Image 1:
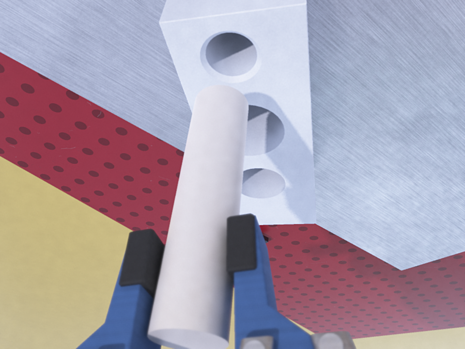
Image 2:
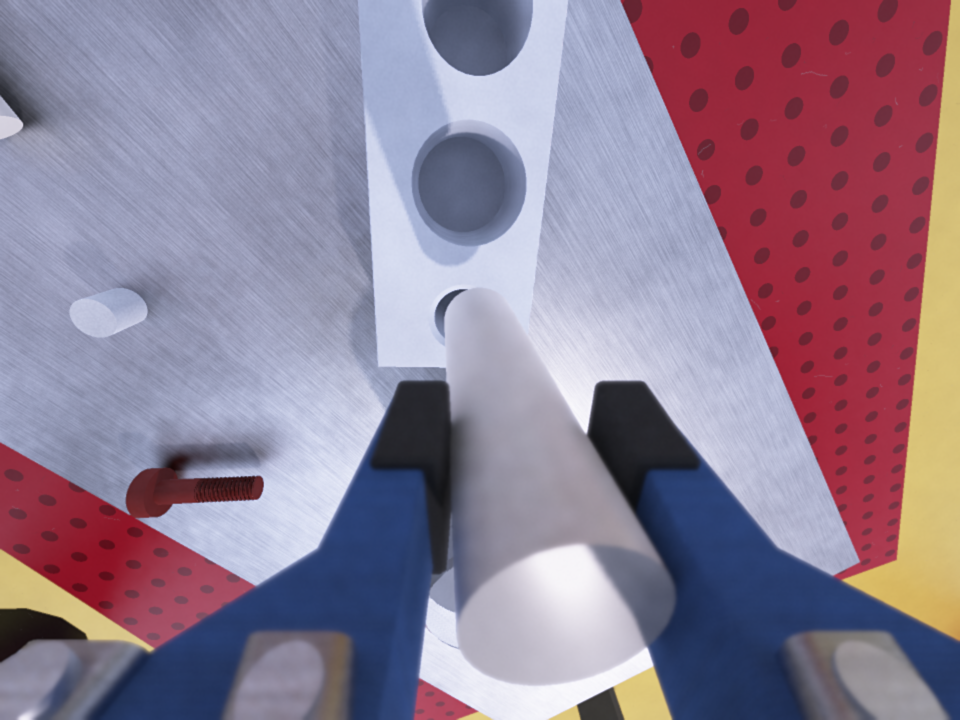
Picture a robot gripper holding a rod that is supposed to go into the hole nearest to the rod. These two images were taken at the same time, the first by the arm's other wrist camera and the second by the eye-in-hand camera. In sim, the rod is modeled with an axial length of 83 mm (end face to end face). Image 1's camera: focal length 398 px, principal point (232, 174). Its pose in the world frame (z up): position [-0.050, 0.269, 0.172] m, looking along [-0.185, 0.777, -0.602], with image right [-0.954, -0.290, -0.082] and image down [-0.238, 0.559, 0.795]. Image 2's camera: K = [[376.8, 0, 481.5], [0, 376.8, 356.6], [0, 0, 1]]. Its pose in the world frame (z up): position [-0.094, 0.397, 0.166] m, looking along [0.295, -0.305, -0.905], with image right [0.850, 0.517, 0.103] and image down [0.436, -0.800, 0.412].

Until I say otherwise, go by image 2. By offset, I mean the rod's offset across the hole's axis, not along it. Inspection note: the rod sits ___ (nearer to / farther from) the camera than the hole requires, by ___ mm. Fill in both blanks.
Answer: Nearer to, 5.1 mm
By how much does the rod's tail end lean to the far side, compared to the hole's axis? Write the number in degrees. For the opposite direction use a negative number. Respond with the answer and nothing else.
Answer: 0
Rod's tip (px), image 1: (221, 106)
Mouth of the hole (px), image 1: (230, 58)
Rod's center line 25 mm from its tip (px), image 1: (214, 157)
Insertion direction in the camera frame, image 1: [0.08, -0.79, 0.60]
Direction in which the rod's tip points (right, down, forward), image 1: [0.08, -0.79, 0.60]
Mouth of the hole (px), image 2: (463, 319)
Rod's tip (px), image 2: (479, 321)
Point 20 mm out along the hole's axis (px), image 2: (467, 341)
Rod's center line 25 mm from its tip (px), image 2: (489, 356)
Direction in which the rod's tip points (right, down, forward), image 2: [-0.10, -0.41, 0.91]
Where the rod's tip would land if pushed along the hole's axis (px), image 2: (473, 302)
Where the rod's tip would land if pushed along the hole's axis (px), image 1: (226, 71)
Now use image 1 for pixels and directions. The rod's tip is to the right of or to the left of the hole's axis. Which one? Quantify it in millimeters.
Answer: 1.0 mm left
